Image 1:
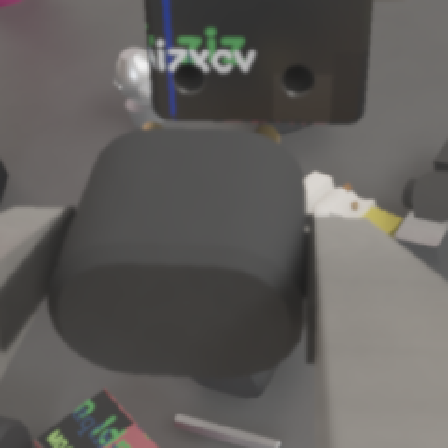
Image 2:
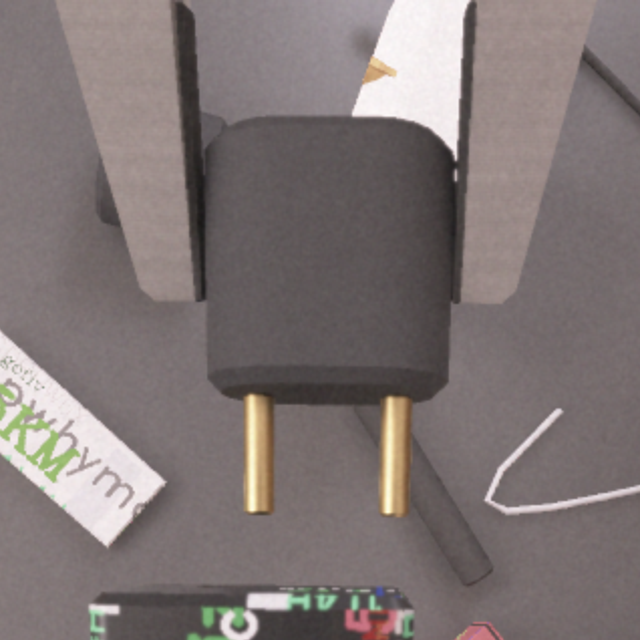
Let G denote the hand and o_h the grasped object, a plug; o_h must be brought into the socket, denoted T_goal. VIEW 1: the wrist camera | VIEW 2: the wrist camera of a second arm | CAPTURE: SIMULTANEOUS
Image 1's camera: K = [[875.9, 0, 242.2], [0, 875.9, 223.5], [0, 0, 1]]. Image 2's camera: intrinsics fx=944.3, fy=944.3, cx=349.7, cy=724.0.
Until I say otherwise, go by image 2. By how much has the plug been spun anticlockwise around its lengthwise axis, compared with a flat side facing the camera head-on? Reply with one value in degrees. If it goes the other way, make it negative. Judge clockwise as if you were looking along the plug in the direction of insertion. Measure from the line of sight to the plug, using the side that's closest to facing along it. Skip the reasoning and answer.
-3
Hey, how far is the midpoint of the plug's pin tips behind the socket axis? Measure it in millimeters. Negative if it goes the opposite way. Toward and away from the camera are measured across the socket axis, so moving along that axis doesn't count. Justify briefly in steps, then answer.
Image 2: tip at x=326, y=516, socket at x=287, y=587
Image 1: tip at x=209, y=133, socket at x=243, y=79
Let g be the gap along the axis, d the offset away from image 2's camera, and s the offset to the right in image 2
s ≈ 5.4 mm
In image 2 it looks 10.0 mm out along the axis: 1.0 g + 0.04 d = 10.0
In image 1 it looks 9.7 mm out along the axis: 0.45 g + 0.87 d + 0.19 s = 9.7
Solving: g = 9.8 mm, d = 4.9 mm
Answer: 4.9
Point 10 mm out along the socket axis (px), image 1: x=239, y=107
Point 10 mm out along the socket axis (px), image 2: x=287, y=513
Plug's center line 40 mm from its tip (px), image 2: x=329, y=208
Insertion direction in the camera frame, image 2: [-0.01, 0.98, 0.18]
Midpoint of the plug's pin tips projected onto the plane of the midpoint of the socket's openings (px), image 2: x=325, y=586
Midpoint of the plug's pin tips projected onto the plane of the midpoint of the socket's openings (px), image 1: x=215, y=105
